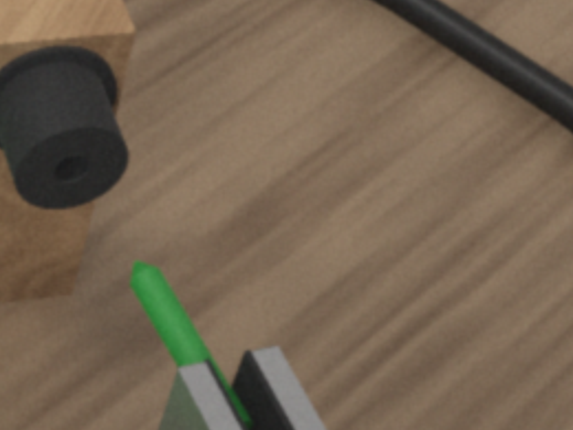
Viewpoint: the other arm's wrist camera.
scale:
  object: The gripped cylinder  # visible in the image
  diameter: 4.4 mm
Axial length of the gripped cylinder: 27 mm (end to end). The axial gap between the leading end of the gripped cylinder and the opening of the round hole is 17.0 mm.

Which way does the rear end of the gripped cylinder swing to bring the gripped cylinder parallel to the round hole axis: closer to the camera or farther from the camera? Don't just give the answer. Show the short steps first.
If it were straight, the gripped cylinder would be seen about 54° from end-on
It's seen about 61° from end-on
Its rear end leans 61 - 54 = 7° farther from the camera, so its tip points closer to the camera
=> Closer
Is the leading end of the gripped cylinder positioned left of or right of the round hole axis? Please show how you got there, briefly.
Tip at (136, 263), round hole at (71, 169)
Gap along the axis ≈ 17.0 mm
Pushed straight in, it lands at (100, 168)
Its miss has a component of 27.0 px right
Scale that way ≈ 7.46 px/mm
Offset = 27.0 / 7.46 = 3.6 mm
=> Right
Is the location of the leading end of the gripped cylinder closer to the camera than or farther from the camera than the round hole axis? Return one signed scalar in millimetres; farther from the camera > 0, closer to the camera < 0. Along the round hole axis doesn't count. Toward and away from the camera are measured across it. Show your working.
Tip at (136, 263), round hole at (71, 169)
Gap along the axis ≈ 17.0 mm
Pushed straight in, it lands at (100, 168)
Its miss has a component of 9.1 px farther from the camera
Scale that way ≈ 4.75 px/mm
Offset = 9.1 / 4.75 = 1.9 mm
=> 1.9
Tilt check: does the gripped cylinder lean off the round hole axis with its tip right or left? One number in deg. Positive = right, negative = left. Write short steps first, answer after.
Tip at (136, 263)
10 mm back along its center line: (171, 322)
If it were straight, that would be at (159, 322)
The difference has a component of 11.9 px right
At about 8.03 px/mm, that's 11.9 / 8.03 = 1.5 mm
Its rear end leans asin(1.5 / 10) = 9° that way, so its tip points left
=> -9
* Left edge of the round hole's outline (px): (55, 176)
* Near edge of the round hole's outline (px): (67, 158)
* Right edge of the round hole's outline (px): (88, 163)
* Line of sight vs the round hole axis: 50°
